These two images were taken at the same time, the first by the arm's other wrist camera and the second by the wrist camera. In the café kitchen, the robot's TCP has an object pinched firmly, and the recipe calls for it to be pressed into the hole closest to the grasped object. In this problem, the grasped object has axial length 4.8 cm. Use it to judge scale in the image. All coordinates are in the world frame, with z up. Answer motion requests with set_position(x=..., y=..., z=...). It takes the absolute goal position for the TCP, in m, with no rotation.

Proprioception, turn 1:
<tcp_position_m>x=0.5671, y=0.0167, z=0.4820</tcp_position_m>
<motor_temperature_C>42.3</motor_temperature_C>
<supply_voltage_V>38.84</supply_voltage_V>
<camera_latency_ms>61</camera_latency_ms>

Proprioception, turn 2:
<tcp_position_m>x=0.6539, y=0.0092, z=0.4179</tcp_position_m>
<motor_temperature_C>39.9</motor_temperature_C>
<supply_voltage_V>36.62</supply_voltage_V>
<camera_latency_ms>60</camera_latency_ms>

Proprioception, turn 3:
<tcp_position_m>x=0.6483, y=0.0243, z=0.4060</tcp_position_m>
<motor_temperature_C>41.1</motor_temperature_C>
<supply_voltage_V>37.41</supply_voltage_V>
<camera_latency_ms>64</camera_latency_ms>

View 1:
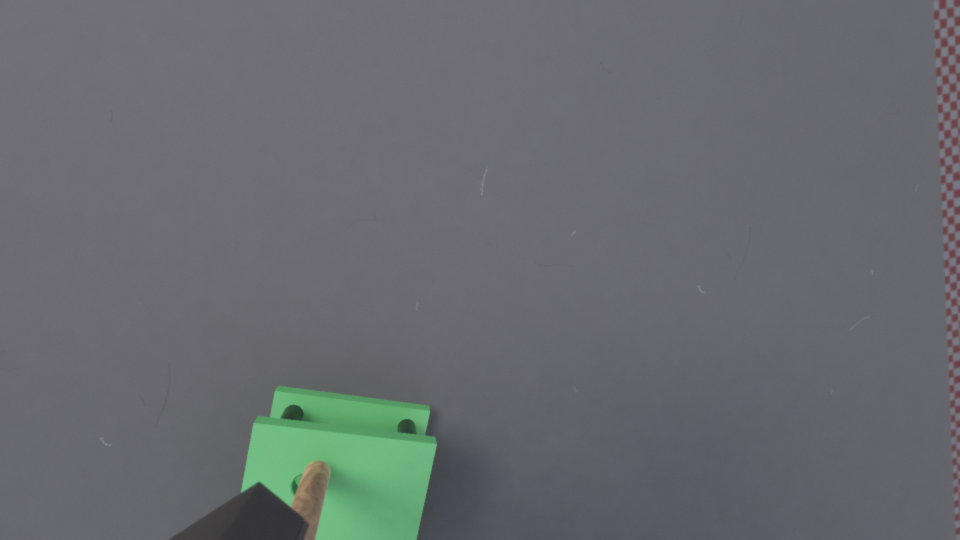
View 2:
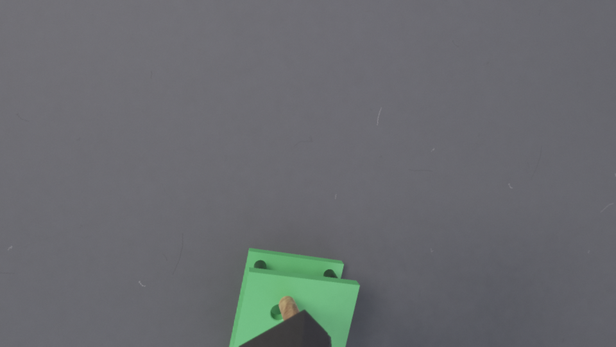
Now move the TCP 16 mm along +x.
set_position(x=0.6643, y=0.0243, z=0.4060)

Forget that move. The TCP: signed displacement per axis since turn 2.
x=-0.0056, y=0.0151, z=-0.0119

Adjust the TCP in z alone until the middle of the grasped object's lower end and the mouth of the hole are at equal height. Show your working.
Now at x=0.6483, y=0.0243, z=0.4060
Move by x=0.0000, y=0.0000, z=-0.0006
x: 0.6483 + 0.0000 = 0.6483
y: 0.0243 + 0.0000 = 0.0243
z: 0.4060 - 0.0006 = 0.4054
Answer: set_position(x=0.6483, y=0.0243, z=0.4054)
